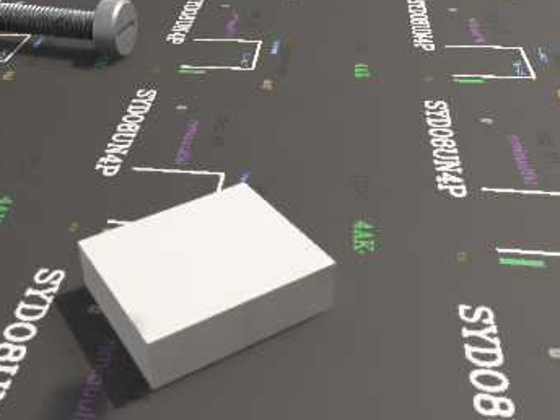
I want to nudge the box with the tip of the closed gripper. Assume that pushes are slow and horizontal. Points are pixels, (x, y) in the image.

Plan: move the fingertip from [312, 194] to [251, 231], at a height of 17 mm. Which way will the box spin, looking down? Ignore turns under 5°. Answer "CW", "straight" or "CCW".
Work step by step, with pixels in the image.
In the image, it goes mostly left.
The center of mass is at [203, 274]. Projected to the push's height, it's at [203, 261].
The push's line passes through the center of mass.
Pushing left, through the center of mass, slides it with almost no turn.
Answer: straight
